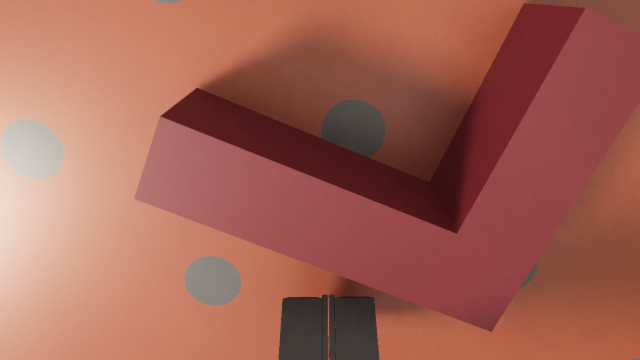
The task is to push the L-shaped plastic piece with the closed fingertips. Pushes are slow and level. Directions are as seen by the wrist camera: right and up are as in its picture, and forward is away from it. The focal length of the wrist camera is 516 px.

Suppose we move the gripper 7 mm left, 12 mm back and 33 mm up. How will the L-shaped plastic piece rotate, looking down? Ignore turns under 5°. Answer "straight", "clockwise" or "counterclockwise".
clockwise
